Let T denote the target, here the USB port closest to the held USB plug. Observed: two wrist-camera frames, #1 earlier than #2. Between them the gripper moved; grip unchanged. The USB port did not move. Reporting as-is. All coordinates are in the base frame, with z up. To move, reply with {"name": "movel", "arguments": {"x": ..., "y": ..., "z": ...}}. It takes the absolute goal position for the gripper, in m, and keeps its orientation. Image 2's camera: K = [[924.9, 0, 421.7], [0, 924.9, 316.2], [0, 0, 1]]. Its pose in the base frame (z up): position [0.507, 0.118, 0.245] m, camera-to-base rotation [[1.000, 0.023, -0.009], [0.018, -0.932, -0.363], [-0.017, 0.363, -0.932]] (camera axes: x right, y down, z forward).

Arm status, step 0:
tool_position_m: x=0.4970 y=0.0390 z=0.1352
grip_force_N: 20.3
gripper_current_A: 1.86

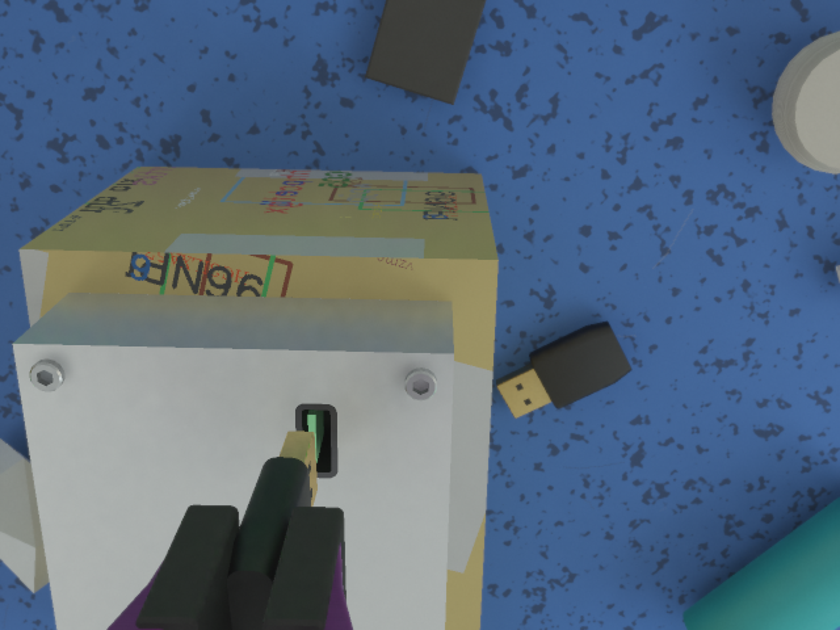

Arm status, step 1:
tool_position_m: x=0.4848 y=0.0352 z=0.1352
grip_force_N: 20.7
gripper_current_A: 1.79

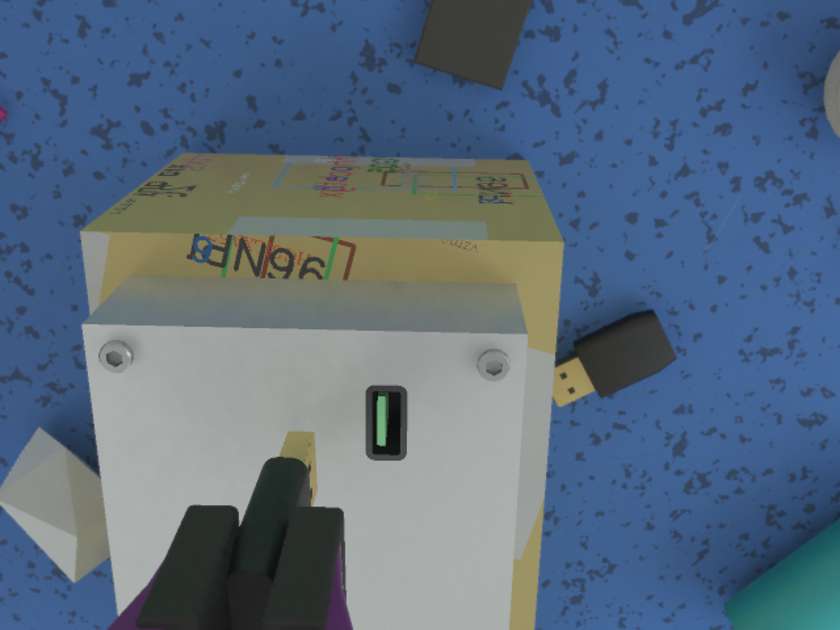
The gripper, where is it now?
x=0.4848 y=0.0352 z=0.1352
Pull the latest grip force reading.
20.7 N
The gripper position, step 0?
x=0.4970 y=0.0390 z=0.1352
